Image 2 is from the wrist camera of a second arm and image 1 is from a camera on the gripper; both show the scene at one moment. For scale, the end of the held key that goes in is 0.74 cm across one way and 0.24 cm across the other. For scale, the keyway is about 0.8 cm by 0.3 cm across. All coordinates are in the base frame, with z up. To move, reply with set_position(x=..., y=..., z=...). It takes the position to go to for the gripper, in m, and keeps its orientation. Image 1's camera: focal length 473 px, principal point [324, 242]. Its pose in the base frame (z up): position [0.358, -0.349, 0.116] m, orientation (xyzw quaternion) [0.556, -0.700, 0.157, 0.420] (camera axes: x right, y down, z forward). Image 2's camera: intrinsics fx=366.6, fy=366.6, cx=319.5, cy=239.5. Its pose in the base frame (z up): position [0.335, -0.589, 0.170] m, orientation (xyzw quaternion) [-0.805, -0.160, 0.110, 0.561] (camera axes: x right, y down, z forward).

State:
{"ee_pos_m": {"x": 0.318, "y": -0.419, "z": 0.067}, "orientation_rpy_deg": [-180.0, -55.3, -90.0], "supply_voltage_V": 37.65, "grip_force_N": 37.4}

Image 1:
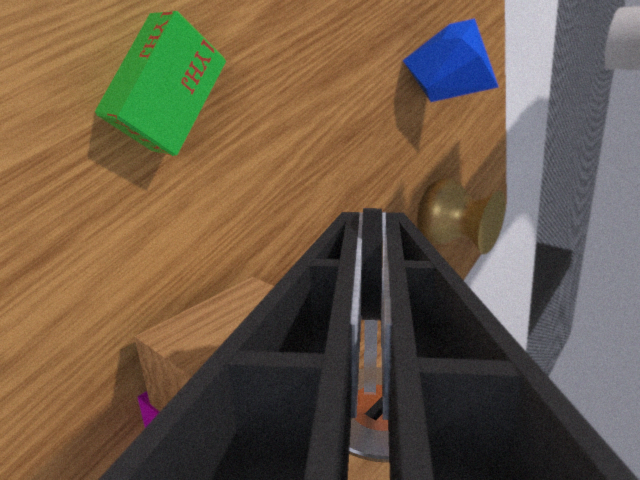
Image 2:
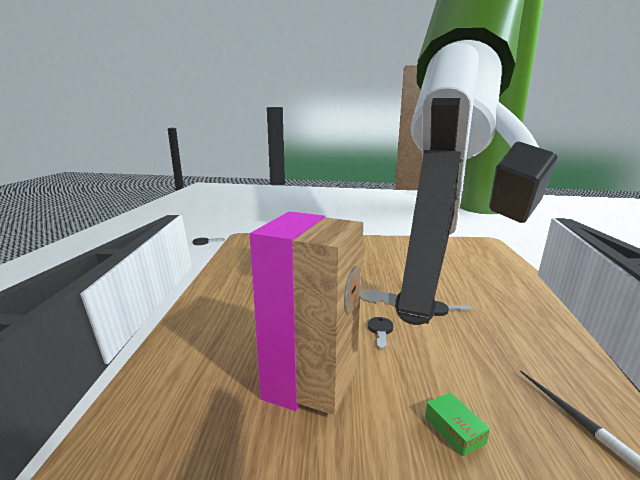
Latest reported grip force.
37.4 N
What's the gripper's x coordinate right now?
0.318 m
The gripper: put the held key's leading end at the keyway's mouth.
set_position(x=0.315, y=-0.420, z=0.069)
